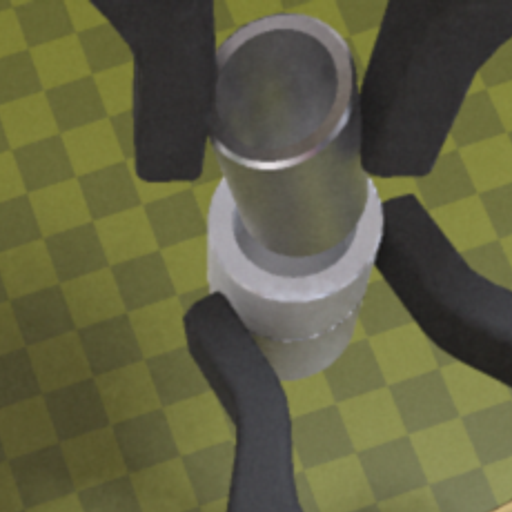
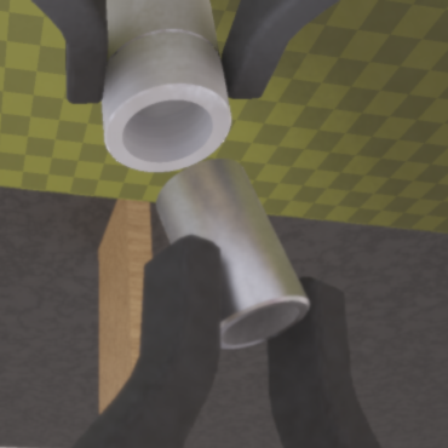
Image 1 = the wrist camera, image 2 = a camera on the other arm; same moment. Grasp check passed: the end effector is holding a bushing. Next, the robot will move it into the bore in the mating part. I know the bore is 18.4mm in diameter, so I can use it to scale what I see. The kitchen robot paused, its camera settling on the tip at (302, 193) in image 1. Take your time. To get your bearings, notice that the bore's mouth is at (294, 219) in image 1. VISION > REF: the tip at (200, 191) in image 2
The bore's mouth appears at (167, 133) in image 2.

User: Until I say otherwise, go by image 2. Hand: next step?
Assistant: Swing the bushing's rear end 13 degrees left, pivoting on its tip. Shift the bushing 4.7 mm left and 4.6 mm to the far side. Then slide it straight in.
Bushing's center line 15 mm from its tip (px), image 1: (290, 143)
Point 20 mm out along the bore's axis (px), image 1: (305, 141)
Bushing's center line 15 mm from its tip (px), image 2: (229, 258)
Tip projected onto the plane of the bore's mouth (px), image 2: (188, 112)
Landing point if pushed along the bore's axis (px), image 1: (293, 261)
